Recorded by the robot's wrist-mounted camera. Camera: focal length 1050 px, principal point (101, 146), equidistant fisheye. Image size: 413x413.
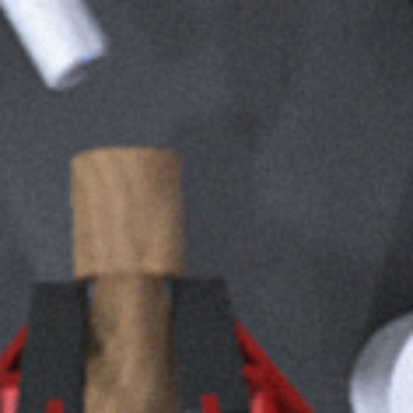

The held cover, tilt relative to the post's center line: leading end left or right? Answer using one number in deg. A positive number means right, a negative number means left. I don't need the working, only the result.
28
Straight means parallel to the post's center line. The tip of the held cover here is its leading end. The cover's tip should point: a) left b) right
a
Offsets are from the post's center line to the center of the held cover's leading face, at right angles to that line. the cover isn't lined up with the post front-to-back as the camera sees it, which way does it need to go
forward, toward the camera
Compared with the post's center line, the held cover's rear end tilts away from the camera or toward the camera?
toward
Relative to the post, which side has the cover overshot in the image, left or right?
Left
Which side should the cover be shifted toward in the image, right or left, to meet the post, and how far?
Right, 1.2 mm
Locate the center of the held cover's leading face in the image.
(125, 159)
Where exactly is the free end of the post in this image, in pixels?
(84, 71)
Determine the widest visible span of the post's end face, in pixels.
66 px
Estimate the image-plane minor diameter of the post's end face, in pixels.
15 px
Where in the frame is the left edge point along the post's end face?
(55, 87)
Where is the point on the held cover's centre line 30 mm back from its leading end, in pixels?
(131, 358)
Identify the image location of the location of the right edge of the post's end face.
(112, 54)
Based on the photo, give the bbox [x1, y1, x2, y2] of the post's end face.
[55, 53, 112, 88]
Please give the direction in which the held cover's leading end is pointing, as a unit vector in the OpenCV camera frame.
[-0.02, -0.97, 0.24]
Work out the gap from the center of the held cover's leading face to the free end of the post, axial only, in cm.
1.32 cm
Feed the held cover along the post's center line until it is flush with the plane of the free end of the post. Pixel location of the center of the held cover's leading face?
(82, 85)
